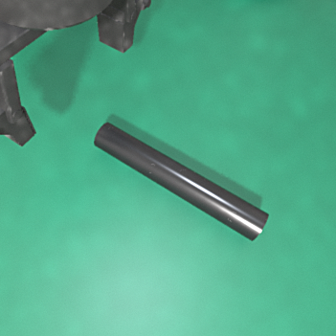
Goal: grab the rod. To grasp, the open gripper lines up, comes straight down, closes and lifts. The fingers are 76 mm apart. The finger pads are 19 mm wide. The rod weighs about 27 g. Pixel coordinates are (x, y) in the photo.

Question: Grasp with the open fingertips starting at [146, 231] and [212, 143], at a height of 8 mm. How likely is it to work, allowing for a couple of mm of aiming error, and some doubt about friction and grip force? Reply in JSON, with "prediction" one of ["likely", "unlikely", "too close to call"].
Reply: {"prediction": "likely"}
